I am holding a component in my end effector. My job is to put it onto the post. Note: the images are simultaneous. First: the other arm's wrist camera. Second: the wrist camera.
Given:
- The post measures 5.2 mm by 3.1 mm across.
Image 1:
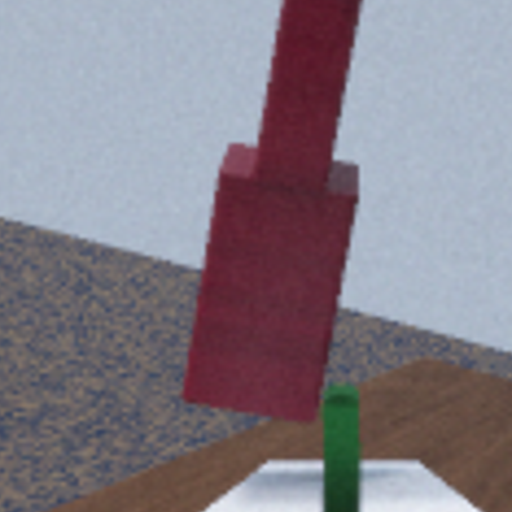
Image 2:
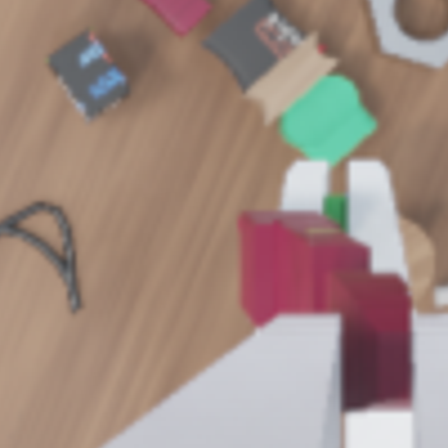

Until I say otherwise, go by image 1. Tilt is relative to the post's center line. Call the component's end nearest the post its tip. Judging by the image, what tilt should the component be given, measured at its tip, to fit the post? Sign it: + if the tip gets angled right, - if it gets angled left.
11°

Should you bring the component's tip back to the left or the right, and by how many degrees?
The right, 11°

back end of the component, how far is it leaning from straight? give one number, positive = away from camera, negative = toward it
-6°

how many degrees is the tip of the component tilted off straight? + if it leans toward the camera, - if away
-6°

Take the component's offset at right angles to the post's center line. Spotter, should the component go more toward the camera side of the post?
No

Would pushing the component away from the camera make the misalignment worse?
No

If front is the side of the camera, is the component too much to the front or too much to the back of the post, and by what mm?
Too much to the front, 5 mm.

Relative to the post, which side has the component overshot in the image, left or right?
Left

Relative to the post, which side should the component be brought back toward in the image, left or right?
Right
